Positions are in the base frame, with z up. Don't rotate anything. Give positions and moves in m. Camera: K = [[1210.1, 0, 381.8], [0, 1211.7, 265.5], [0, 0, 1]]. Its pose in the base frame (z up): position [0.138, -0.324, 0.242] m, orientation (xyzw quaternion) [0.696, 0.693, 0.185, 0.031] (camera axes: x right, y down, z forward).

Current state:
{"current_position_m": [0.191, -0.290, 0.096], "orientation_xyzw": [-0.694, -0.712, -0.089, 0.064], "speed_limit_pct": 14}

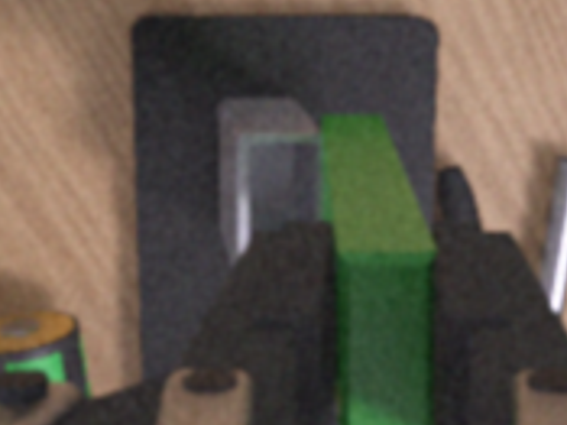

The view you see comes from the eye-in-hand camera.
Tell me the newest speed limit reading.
14%
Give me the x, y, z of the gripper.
[0.191, -0.290, 0.096]
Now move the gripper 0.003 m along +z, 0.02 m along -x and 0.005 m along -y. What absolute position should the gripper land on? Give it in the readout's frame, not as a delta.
[0.171, -0.295, 0.099]
